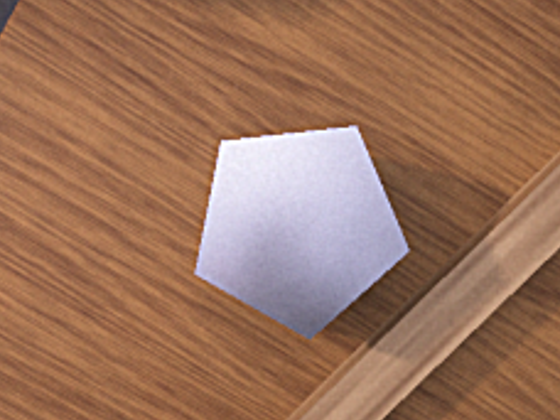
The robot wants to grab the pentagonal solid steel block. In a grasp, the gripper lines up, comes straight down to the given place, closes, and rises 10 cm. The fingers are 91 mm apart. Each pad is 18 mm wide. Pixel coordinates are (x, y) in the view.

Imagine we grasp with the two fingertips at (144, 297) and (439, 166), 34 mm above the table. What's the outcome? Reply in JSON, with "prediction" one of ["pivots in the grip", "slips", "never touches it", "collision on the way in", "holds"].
{"prediction": "holds"}
